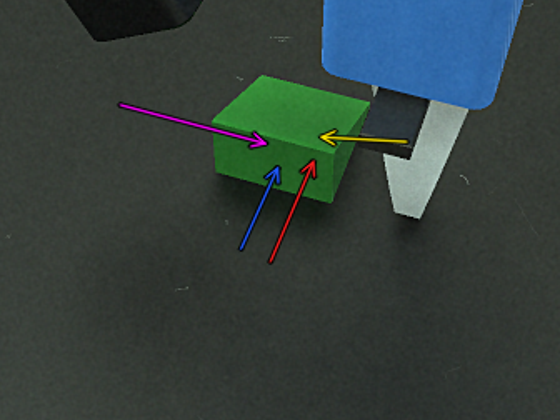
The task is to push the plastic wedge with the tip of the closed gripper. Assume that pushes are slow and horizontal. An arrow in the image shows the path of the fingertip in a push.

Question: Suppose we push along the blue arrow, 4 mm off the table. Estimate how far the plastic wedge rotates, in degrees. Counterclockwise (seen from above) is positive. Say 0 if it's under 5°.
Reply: 0
